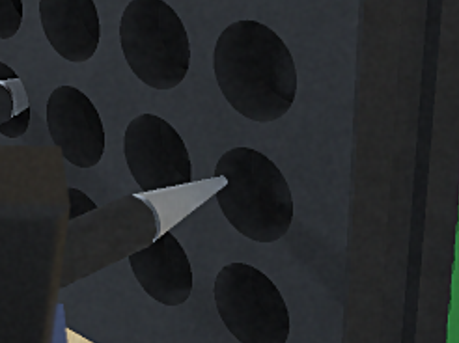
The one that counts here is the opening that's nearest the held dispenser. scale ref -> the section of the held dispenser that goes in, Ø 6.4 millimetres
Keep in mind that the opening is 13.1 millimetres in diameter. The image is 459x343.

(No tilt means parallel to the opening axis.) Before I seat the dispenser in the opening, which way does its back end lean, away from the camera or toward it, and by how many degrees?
Toward the camera, by 3 degrees.
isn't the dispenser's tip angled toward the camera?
no
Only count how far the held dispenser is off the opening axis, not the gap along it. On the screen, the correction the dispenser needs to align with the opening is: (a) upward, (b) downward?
(b) downward
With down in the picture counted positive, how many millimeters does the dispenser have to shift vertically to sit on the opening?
3.3 mm
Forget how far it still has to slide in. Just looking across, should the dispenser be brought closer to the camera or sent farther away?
closer
